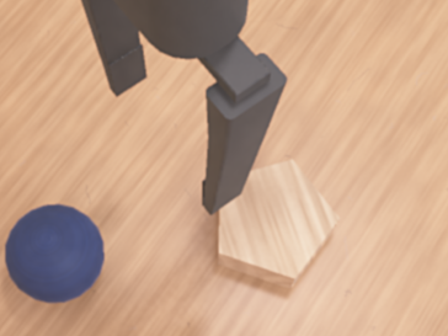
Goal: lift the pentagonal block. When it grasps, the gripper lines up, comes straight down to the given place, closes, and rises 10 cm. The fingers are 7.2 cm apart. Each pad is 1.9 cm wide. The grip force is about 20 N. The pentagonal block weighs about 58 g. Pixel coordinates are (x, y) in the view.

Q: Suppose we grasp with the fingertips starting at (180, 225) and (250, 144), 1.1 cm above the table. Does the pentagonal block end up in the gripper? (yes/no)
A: no
